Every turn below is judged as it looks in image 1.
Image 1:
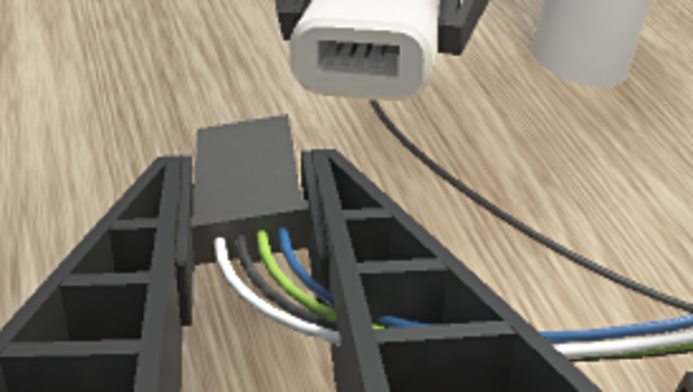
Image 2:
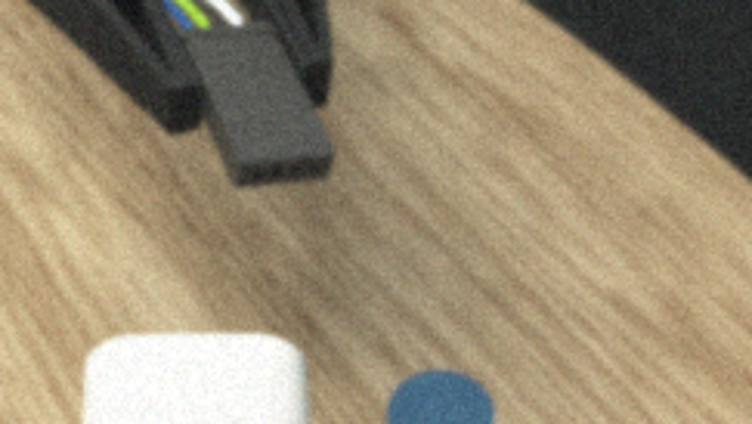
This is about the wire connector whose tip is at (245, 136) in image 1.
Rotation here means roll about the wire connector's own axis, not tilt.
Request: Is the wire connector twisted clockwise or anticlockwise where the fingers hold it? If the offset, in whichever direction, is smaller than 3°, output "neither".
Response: Anticlockwise
